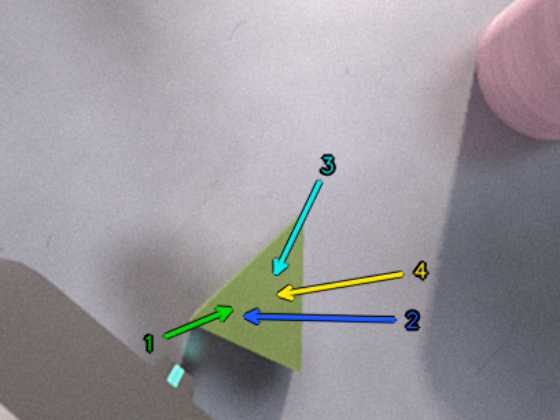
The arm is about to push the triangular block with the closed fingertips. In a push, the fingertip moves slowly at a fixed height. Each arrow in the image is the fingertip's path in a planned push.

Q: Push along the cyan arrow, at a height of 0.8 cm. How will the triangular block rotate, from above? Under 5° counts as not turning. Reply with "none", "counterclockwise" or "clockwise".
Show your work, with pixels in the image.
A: The push goes from (319, 182) to (276, 272).
In the image, it goes mostly down.
The center of mass is at (264, 297).
The push's line passes through the center of mass.
Pushing down, through the center of mass, slides it with almost no turn.
Answer: none
